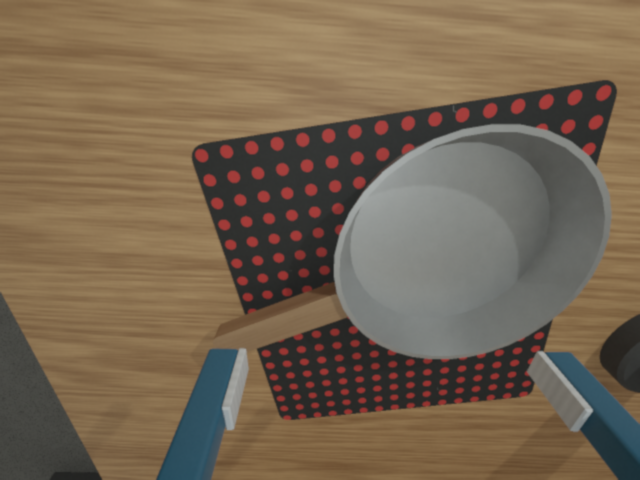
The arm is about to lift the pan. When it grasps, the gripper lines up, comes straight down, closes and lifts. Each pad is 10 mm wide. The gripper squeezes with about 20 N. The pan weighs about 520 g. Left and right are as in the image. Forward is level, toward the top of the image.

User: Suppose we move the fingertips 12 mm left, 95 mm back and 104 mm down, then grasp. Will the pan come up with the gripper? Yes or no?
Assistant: No

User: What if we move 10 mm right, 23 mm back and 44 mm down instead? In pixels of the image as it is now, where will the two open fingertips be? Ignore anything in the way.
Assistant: (291, 318) and (480, 320)

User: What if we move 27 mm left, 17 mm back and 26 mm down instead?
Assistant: (203, 338) and (422, 340)
